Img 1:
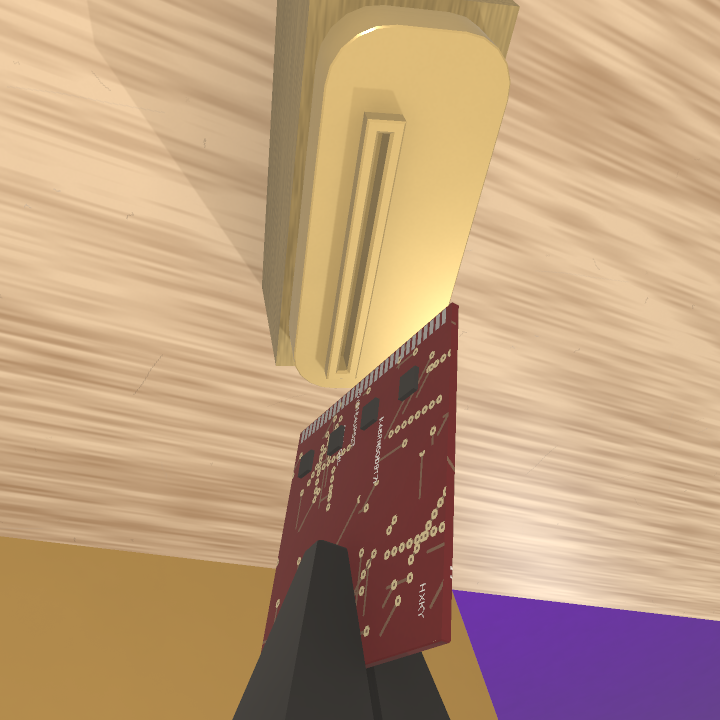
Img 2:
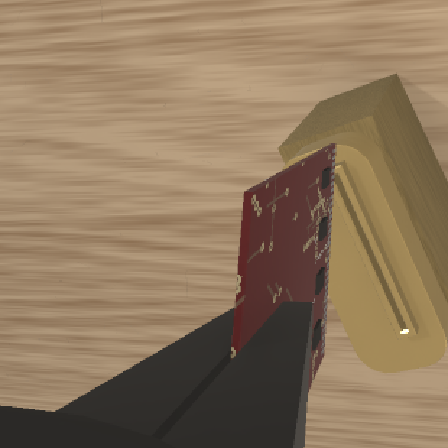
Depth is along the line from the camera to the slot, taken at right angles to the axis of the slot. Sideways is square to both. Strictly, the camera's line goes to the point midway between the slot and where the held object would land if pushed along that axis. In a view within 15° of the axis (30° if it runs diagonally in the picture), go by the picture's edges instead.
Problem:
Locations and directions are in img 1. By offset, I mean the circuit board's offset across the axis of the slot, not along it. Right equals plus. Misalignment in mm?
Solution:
-5.4 mm
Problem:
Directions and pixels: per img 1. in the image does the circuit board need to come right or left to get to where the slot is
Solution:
right
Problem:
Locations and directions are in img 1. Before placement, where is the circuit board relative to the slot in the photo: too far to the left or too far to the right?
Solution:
It's too far to the left.
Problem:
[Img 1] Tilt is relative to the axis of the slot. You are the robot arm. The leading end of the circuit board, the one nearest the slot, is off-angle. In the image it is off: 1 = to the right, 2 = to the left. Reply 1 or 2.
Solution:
1
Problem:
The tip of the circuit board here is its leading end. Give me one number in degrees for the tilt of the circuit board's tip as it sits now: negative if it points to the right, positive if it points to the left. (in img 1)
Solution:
-18°
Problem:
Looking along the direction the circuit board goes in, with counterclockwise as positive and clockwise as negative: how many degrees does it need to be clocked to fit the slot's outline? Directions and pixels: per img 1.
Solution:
23°
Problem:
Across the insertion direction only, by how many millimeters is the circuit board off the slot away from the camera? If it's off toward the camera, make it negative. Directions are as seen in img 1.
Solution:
+16.2 mm
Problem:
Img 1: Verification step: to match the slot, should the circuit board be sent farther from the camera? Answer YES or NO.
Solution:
NO
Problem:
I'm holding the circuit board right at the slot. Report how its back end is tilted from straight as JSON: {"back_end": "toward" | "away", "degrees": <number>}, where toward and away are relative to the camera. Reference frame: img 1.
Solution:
{"back_end": "away", "degrees": 6}
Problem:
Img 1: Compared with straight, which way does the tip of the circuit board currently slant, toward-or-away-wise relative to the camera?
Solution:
Toward the camera
